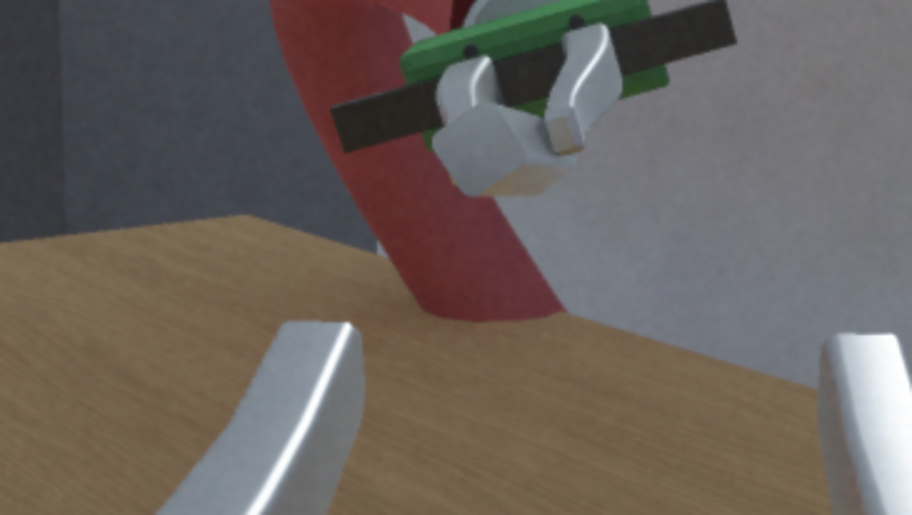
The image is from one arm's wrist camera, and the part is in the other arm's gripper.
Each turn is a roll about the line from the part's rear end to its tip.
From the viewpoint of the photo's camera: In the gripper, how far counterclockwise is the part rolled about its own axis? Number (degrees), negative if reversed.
+19
